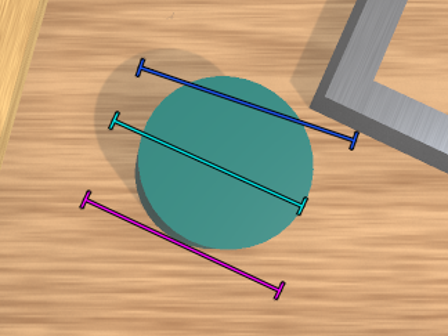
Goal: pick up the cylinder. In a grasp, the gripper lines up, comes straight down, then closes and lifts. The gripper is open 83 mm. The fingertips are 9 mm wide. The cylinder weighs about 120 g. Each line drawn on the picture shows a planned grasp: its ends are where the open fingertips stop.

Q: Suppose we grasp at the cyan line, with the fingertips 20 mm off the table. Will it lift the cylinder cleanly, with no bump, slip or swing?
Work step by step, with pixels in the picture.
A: Open fingertips: (114, 120) and (302, 206)
Way in: clear.
The fingers overlap it by 19 mm from their tips.
Width at the pads: 64 mm
Once gripped, the pads press on it head-on.
Weight: about 120 g
Center of mass: (216, 167), 1 mm horizontally from the middle of where it's gripped
The pads can hold that.
Answer: Yes.
